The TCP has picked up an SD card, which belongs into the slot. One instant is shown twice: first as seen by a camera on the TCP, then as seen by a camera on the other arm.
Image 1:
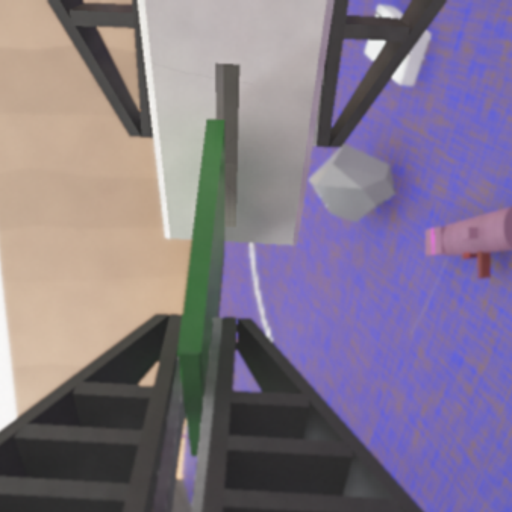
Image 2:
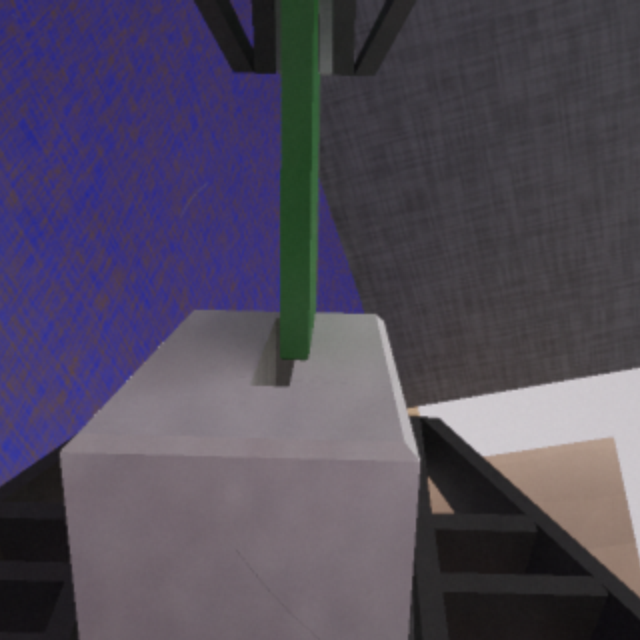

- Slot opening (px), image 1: (227, 156)
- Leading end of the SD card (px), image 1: (216, 195)
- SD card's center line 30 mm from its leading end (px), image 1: (196, 396)
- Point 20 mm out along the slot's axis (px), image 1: (214, 284)
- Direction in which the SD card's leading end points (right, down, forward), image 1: [0.06, -0.86, 0.51]
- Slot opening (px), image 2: (281, 346)
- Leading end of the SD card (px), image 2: (301, 328)
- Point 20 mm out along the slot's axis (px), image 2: (282, 67)
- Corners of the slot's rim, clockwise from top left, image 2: (276, 317), (304, 318), (289, 386), (249, 385)
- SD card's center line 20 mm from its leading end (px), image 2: (304, 73)
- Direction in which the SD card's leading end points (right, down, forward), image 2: [-0.02, 0.93, 0.37]
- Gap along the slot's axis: 0.2 mm
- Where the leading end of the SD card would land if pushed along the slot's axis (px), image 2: (301, 330)
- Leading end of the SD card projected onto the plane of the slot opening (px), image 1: (216, 195)

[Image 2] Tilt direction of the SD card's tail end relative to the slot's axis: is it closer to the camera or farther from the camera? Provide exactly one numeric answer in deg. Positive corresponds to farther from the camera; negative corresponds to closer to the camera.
0.0

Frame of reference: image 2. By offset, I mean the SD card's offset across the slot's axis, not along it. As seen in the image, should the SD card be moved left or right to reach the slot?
Left

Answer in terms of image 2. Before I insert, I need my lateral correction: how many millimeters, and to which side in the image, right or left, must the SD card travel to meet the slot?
1.7 mm, left

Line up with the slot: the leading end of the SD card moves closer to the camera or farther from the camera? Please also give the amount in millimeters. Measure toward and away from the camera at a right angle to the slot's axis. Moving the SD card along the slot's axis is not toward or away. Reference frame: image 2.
Closer, 6.4 mm

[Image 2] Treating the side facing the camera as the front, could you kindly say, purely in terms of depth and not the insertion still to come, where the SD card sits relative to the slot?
Behind it
